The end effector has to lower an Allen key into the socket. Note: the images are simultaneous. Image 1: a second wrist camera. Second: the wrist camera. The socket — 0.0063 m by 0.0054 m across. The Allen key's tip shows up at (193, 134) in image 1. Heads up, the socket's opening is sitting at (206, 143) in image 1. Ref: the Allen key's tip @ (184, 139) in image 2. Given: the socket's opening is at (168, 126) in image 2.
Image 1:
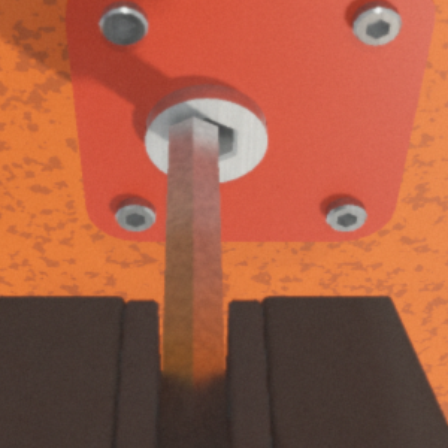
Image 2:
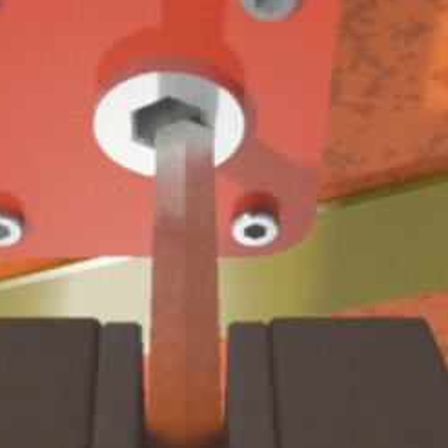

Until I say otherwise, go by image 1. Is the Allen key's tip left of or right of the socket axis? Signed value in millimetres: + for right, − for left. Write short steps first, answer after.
Tip at (193, 134), socket at (206, 143)
Gap along the axis ≈ 0.1 mm
Pushed straight in, it lands at (193, 133)
Its miss has a component of 12.9 px left
Scale that way ≈ 10.06 px/mm
Offset = 12.9 / 10.06 = 1.3 mm
=> -1.3
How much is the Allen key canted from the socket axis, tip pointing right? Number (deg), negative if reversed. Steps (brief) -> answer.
Tip at (193, 134)
30 mm back along its center line: (193, 434)
If it were straight, that would be at (193, 434)
The difference has a component of 0.0 px right
At about 13.77 px/mm, that's 0.0 / 13.77 = 0.0 mm
Its back end leans asin(0.0 / 30) = 0° that way
=> 0
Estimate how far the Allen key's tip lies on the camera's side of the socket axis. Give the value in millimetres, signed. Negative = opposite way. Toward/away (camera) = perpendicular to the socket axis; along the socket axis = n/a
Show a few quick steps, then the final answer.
Image 1: tip at (193, 134), socket at (206, 143)
Image 2: tip at (184, 139), socket at (168, 126)
Let g be the gap along the axis, d the offset away from image 1's camera, and s the offset to the right in image 1
s ≈ -1.3 mm
In image 1 it looks -0.9 mm out along the axis: 0.73 g + 0.69 d + 0.01 s = -0.9
In image 2 it looks 1.1 mm out along the axis: 0.72 g - 0.69 d + 0.02 s = 1.1
Solving: g = 0.2 mm, d = -1.5 mm
=> +1.5
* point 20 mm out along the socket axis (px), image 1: (209, 321)
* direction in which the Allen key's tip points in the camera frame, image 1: [0.00, -0.61, 0.79]
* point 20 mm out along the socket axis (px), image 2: (165, 343)
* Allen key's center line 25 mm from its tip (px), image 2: (184, 427)
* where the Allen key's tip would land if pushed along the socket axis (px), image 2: (184, 138)
